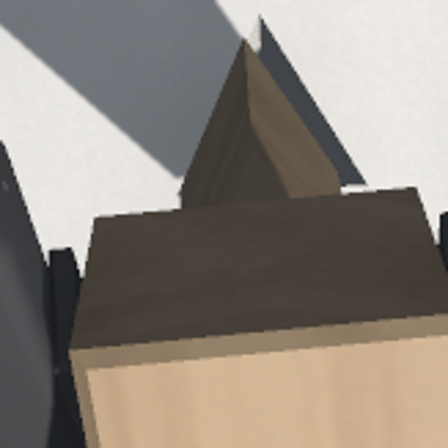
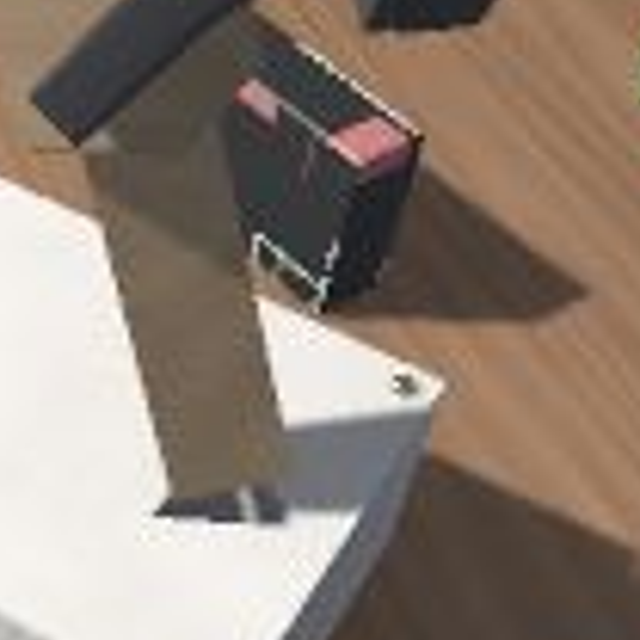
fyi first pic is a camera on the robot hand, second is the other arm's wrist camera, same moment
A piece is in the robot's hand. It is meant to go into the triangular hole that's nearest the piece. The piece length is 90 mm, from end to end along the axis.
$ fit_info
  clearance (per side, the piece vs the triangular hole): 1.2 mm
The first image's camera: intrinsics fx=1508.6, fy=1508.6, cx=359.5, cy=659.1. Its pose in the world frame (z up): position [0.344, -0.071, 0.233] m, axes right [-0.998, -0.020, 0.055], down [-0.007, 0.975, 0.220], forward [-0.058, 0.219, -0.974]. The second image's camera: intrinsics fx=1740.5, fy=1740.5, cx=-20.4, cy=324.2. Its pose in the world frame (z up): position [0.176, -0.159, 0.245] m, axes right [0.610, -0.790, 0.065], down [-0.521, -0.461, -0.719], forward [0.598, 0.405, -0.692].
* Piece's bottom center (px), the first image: (254, 133)
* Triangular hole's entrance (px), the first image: (267, 132)
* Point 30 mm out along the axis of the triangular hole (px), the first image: (266, 96)
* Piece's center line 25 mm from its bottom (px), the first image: (260, 202)
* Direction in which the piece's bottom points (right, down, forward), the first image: [-0.08, -0.57, 0.82]
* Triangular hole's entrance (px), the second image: (224, 489)
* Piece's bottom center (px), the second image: (230, 468)
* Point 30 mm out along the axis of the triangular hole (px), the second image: (258, 351)
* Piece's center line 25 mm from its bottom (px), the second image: (198, 334)
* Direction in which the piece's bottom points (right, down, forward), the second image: [0.26, 0.82, 0.51]
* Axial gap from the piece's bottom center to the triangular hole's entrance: 3 mm
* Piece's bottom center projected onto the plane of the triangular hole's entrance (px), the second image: (227, 482)
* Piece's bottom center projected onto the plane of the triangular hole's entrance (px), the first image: (254, 136)

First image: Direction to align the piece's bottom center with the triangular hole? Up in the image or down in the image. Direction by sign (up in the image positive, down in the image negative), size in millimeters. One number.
0

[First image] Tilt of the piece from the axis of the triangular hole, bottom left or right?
Left

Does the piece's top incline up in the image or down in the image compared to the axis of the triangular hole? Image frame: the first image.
Down

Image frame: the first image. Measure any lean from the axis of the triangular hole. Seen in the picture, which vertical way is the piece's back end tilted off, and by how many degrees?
Down, 22°

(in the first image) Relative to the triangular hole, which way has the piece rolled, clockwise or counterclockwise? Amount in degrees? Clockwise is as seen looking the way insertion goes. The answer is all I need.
2° counterclockwise

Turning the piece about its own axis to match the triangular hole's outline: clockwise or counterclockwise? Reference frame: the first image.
Clockwise

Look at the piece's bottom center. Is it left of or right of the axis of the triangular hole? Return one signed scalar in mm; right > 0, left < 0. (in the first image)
-2

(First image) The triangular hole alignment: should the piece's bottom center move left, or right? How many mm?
2 mm right

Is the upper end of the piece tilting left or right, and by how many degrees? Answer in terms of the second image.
Left, 21 degrees

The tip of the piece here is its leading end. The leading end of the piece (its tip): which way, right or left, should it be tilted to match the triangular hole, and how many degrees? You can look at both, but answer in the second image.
Left, 21°
